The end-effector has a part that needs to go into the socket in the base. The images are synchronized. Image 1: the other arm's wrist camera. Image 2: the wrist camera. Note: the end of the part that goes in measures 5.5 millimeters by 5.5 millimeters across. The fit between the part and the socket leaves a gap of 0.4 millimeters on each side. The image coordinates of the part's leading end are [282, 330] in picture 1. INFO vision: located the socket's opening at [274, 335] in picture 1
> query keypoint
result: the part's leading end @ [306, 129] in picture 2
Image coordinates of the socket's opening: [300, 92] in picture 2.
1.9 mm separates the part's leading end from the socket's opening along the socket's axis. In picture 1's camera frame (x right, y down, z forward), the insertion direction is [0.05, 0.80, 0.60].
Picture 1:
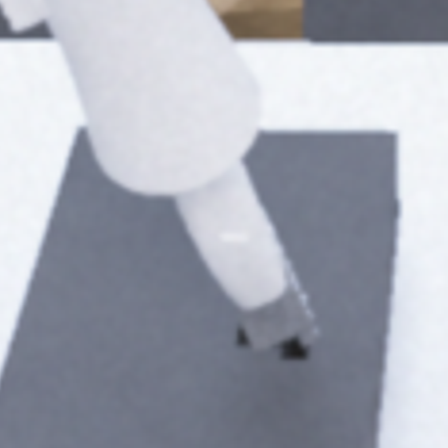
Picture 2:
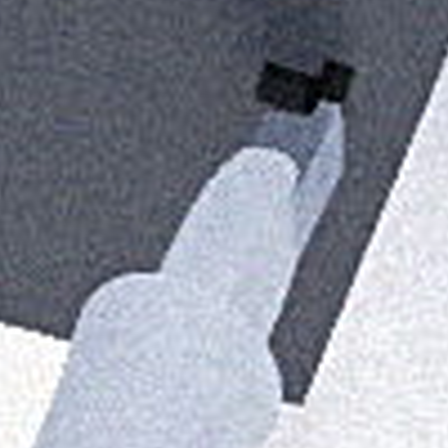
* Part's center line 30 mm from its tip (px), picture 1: [160, 84]
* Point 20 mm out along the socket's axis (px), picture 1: [261, 139]
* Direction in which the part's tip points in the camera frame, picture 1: [0.31, 0.63, 0.71]
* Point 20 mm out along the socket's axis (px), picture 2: [297, 240]
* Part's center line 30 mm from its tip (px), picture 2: [157, 411]
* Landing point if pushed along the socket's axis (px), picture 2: [306, 116]
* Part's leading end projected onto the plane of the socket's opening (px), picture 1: [283, 347]
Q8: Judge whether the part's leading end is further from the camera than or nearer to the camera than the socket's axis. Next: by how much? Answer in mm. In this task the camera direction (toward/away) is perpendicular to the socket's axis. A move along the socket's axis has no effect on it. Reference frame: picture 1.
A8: Nearer, 1.8 mm
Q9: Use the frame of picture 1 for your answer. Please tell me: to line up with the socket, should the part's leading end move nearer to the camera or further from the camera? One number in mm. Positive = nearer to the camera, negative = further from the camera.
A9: -1.8
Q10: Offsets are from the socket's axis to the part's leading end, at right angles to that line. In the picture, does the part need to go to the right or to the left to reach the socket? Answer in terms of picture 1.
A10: It needs to go to the left.
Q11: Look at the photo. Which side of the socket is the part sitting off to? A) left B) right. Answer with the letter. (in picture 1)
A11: B
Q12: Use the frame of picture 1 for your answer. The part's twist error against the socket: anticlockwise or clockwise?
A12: The twist error is anticlockwise.
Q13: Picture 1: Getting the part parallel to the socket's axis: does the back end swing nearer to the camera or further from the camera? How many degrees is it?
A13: Further, 11°
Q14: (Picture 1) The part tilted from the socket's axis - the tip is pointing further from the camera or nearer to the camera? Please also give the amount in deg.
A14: Further, 11°
